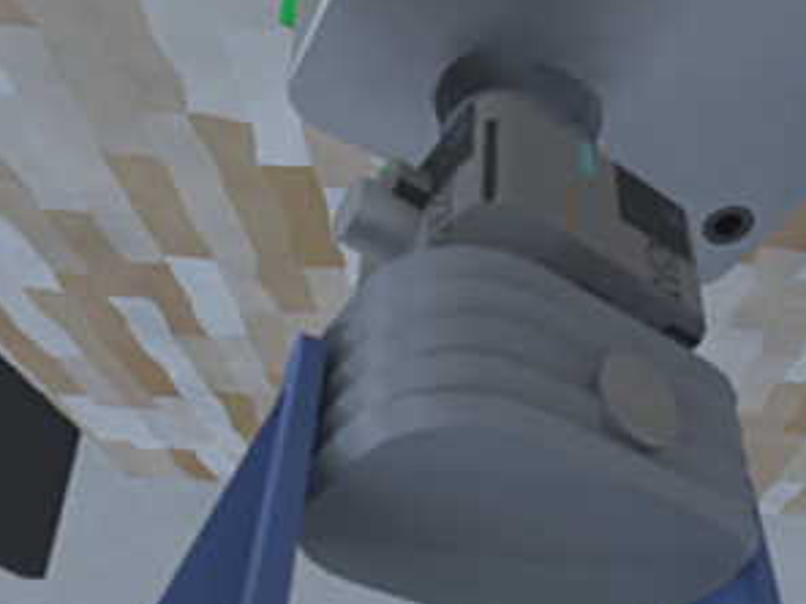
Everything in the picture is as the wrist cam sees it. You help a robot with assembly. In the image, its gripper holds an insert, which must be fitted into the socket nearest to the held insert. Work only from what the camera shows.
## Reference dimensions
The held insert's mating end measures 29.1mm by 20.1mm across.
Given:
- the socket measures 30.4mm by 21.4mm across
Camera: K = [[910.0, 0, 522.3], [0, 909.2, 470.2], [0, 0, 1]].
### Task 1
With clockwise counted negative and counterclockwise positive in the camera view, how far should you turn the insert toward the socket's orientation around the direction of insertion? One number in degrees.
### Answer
+4.0°

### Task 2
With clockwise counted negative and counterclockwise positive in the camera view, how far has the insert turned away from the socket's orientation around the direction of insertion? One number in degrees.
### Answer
-4.0°

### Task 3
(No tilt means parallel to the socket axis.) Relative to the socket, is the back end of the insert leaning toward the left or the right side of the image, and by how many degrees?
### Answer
Toward the left side, 3.7 degrees

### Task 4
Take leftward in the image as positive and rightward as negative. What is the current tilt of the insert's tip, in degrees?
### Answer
-3.7°

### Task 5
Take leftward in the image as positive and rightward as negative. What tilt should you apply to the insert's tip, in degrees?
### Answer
3.7°

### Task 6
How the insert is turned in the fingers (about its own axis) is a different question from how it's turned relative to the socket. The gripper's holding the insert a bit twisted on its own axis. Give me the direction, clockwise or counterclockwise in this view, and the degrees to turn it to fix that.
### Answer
Counterclockwise, 11.3°

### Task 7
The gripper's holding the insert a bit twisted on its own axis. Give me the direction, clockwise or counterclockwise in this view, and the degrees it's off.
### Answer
Clockwise, 11.3°

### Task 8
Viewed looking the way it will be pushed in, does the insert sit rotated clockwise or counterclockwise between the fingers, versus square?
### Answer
clockwise

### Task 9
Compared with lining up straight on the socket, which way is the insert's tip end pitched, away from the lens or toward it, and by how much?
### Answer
Away from the lens, 2.6°

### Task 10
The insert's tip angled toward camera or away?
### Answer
away
